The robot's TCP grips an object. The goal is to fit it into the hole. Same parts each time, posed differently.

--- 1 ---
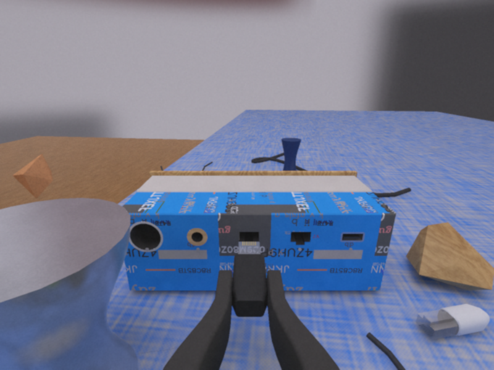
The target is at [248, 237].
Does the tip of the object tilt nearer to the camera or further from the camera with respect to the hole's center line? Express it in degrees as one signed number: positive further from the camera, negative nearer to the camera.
0
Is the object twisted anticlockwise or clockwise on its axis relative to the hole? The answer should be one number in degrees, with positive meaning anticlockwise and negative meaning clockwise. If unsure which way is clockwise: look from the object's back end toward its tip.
0

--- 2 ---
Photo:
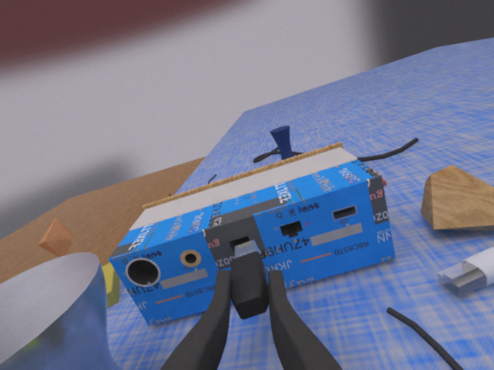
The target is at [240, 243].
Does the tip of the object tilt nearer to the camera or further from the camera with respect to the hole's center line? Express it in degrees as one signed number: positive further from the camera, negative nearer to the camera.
+1
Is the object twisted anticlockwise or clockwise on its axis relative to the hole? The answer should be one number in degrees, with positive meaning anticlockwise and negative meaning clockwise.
+3

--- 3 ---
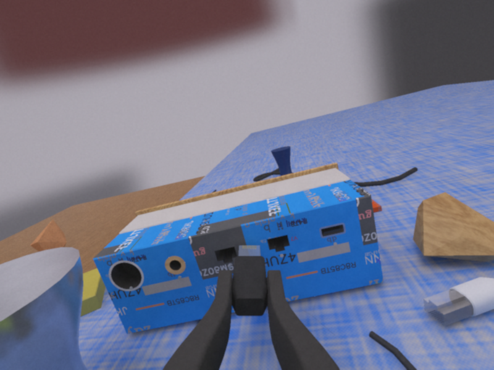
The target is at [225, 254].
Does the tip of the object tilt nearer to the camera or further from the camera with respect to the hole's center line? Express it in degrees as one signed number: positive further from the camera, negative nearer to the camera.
0
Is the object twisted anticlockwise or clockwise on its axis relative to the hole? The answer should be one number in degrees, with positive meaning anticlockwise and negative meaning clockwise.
-14

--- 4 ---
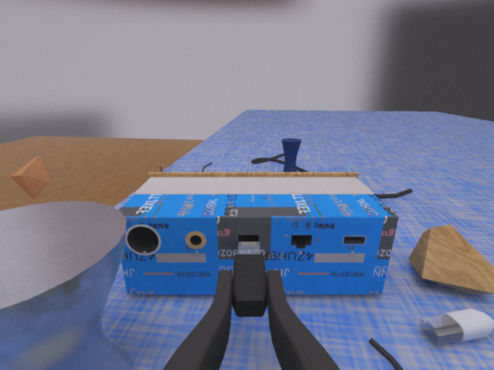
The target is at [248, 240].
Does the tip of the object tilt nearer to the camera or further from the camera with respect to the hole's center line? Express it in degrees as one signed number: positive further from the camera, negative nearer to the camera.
0
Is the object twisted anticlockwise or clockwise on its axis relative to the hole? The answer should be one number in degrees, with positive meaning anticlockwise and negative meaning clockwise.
0

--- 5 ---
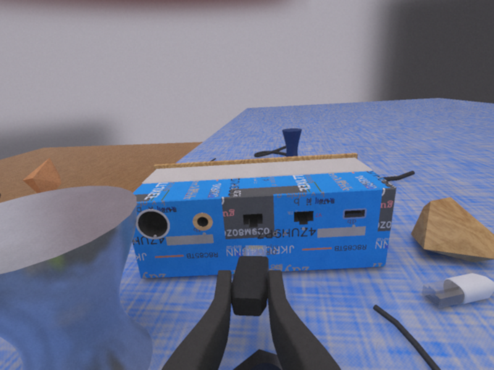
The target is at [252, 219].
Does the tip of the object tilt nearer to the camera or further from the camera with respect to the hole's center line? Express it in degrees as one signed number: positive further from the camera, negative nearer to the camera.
+5
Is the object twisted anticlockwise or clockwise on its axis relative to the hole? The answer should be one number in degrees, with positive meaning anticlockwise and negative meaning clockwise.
0

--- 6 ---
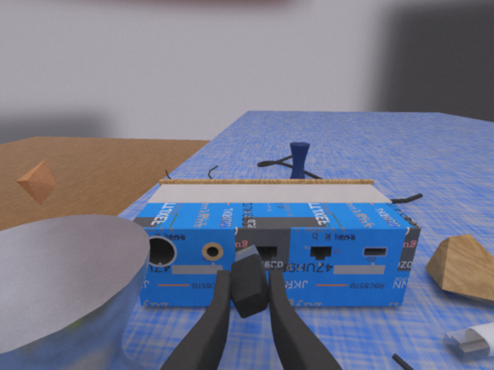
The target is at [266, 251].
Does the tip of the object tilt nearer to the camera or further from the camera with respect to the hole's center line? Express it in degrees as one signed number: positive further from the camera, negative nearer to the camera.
+7
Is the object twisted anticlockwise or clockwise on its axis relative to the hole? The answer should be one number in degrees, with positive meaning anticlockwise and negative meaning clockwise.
+24

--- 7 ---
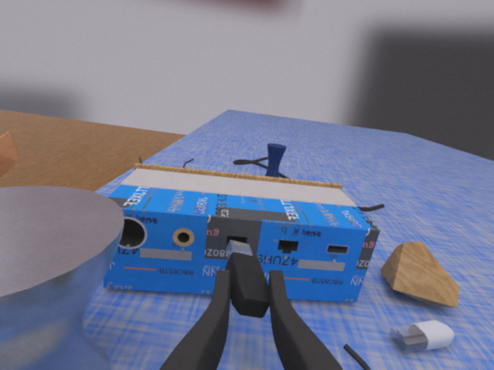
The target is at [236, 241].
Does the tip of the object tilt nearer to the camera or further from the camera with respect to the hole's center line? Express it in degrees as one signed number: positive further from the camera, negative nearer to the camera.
0
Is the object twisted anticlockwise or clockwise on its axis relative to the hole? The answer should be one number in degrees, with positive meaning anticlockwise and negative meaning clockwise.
-14

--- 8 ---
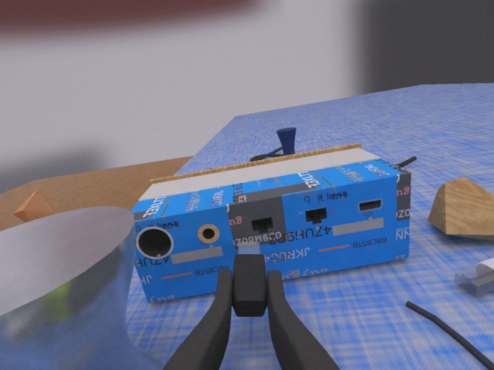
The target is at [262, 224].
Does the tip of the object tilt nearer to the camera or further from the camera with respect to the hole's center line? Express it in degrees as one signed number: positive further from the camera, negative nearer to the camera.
-1
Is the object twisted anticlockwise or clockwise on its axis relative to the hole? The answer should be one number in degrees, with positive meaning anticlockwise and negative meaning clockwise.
-10
